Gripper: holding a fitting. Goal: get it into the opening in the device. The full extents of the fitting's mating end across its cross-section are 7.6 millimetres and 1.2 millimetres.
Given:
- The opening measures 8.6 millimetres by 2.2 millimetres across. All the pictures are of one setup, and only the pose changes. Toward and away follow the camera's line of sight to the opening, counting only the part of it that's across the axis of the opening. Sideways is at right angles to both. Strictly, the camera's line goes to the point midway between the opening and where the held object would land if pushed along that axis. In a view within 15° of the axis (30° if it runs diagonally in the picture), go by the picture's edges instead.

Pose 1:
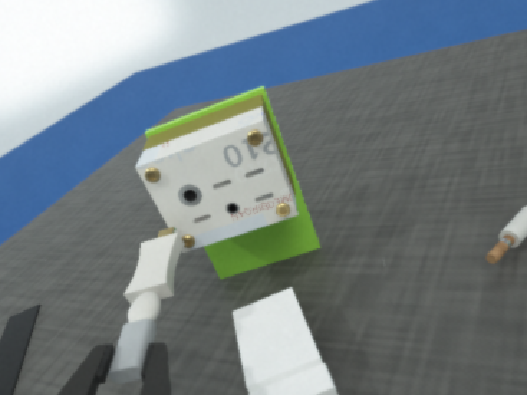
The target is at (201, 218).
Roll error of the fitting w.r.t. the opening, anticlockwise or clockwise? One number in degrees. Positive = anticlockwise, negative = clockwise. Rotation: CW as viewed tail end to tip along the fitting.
0
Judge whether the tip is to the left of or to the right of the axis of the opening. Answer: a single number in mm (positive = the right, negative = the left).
-14.3
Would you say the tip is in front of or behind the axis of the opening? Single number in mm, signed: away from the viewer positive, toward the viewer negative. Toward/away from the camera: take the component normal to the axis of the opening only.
+9.5
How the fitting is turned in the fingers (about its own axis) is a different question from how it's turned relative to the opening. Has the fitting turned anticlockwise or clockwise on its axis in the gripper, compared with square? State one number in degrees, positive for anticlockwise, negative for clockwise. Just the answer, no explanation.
+18
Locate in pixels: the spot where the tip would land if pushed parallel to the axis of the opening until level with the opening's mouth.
(166, 229)
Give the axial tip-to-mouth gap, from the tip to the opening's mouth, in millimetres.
0.9 mm

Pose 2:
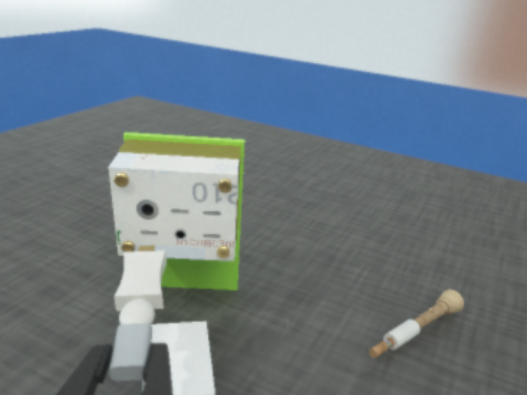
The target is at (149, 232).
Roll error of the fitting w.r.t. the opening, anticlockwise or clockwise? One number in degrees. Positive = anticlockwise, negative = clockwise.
+2
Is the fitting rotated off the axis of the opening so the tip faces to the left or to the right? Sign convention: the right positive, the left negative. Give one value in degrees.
-6
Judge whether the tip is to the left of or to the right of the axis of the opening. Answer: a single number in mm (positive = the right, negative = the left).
+1.3
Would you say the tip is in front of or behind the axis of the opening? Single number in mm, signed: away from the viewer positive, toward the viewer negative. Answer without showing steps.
+0.7
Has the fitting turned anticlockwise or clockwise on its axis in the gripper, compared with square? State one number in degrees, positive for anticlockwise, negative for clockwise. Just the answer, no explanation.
-4
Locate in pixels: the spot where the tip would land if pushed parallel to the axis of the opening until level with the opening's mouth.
(151, 235)
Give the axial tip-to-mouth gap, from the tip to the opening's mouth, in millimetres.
10.8 mm

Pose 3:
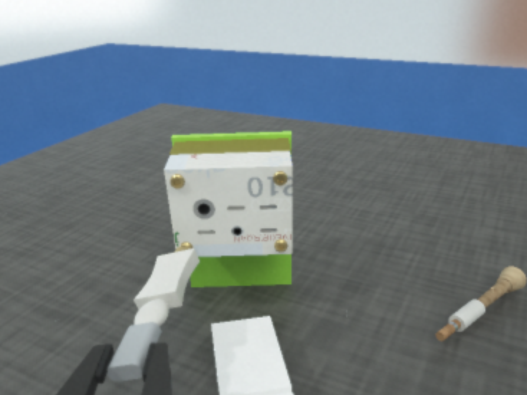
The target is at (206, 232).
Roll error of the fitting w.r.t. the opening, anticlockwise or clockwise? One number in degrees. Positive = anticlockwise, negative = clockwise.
+15
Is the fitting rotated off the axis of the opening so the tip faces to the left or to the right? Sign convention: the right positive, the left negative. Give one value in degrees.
+6
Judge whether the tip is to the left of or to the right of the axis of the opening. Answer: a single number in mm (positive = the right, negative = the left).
-8.9
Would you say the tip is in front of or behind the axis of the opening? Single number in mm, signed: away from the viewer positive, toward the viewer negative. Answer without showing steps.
+4.3
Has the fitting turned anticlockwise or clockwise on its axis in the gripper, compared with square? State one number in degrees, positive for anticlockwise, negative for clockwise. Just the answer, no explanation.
+15
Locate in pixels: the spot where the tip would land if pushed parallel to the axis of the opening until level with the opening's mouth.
(186, 235)
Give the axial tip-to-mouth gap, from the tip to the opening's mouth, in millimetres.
11.0 mm

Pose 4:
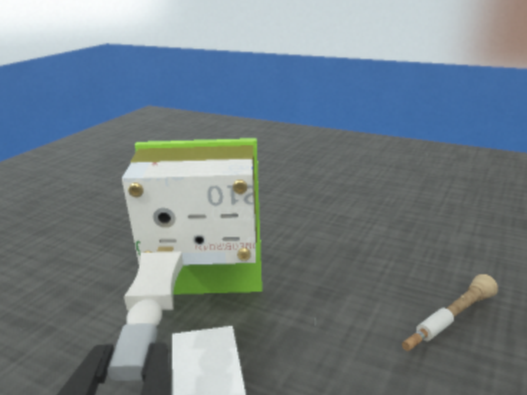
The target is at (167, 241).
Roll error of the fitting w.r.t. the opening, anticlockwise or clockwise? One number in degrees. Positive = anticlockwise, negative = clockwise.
0
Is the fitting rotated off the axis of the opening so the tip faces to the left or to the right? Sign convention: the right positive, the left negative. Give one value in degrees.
0
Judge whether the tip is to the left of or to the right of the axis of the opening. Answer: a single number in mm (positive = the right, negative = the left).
0.0
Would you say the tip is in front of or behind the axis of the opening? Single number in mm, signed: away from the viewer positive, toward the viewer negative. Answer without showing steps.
0.0
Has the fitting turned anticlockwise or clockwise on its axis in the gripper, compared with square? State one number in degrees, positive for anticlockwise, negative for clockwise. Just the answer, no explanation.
0
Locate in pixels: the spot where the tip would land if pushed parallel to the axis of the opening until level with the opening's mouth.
(167, 241)
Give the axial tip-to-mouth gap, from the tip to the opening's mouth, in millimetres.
6.0 mm

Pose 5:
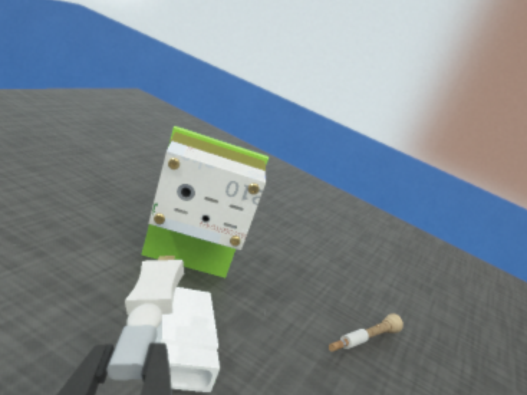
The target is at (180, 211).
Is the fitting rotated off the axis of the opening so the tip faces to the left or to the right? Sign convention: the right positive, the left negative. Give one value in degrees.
+1
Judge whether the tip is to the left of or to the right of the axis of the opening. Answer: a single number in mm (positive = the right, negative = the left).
0.0
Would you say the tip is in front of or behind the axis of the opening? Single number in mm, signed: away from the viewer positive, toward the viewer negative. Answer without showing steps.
-3.6
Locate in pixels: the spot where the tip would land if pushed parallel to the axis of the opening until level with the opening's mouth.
(182, 205)
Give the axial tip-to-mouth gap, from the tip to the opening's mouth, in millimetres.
60.2 mm

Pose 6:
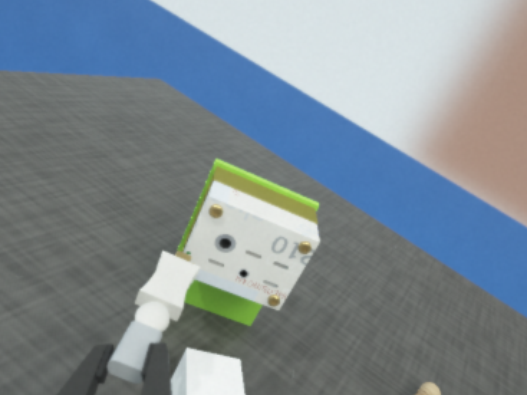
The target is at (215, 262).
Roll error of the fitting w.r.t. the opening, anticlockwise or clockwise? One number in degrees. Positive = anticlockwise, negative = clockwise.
0
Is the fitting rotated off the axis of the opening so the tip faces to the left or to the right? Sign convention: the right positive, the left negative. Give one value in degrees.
+5
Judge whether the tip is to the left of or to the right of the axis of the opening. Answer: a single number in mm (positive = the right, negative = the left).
-15.6
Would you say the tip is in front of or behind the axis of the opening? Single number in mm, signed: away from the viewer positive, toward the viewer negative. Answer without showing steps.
-7.4
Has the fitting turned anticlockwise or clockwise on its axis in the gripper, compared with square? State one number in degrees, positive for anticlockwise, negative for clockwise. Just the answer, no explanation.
-26
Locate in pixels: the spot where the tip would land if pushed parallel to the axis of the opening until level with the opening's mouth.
(188, 243)
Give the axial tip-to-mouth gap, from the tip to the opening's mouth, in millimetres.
10.4 mm

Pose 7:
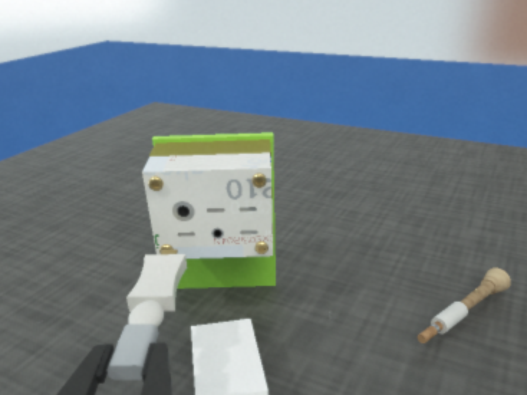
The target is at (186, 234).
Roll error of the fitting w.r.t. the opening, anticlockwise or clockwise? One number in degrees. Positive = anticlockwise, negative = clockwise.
0
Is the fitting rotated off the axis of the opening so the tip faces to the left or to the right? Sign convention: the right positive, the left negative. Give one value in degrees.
+2
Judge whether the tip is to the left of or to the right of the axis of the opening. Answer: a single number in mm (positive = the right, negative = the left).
-5.4
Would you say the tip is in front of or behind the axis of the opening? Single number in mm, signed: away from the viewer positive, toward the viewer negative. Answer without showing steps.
+5.1
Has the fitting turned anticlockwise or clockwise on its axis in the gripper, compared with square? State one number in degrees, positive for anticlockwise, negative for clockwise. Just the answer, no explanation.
0
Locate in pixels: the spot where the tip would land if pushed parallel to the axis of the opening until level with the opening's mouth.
(173, 240)
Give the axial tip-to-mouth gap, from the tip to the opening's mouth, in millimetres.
9.4 mm

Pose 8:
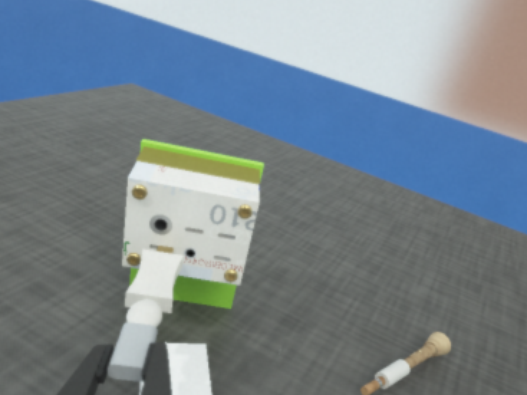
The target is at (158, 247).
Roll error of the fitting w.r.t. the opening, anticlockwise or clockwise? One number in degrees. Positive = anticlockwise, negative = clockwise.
+1
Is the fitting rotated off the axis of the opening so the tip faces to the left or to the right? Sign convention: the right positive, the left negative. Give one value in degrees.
0
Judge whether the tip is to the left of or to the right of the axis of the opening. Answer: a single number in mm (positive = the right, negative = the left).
+3.3
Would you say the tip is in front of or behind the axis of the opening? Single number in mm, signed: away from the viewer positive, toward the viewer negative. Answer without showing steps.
-1.5
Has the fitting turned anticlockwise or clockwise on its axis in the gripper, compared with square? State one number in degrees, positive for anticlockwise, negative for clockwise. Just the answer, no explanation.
-13
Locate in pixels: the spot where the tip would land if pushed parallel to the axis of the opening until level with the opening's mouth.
(166, 247)
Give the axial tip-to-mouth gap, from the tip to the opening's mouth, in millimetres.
0.2 mm
